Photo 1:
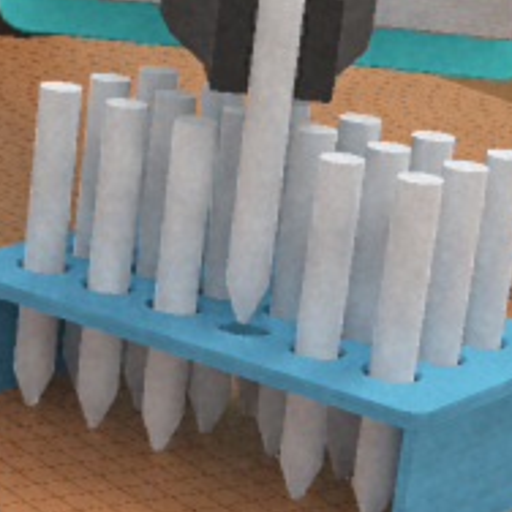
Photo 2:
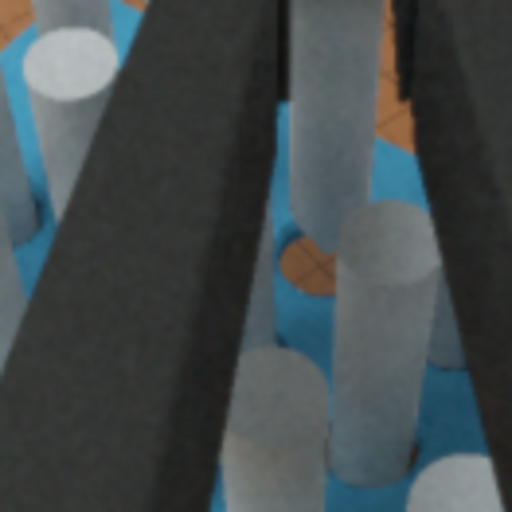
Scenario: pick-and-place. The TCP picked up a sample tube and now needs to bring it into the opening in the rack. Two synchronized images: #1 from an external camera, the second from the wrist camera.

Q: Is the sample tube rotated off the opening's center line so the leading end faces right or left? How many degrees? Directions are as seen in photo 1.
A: 0.2° right
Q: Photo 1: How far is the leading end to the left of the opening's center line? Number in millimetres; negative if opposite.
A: 1
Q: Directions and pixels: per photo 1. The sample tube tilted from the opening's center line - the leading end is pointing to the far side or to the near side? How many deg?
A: 0.2° to the far side
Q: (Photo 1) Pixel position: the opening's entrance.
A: (244, 327)
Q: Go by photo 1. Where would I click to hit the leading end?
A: (242, 320)
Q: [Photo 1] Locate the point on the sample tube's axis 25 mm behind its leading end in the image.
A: (255, 217)
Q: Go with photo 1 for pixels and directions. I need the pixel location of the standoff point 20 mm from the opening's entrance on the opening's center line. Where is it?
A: (254, 244)
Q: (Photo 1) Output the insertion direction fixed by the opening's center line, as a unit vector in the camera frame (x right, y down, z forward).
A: [-0.09, 0.93, 0.35]
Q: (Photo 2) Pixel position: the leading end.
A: (328, 245)
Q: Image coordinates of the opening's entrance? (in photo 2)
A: (323, 254)
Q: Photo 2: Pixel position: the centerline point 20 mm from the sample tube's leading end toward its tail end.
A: (331, 155)
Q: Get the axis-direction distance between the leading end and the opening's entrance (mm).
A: 2
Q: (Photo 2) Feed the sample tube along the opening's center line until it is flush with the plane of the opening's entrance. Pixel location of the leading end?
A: (327, 251)
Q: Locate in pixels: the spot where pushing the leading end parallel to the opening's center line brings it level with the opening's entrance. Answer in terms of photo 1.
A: (241, 327)
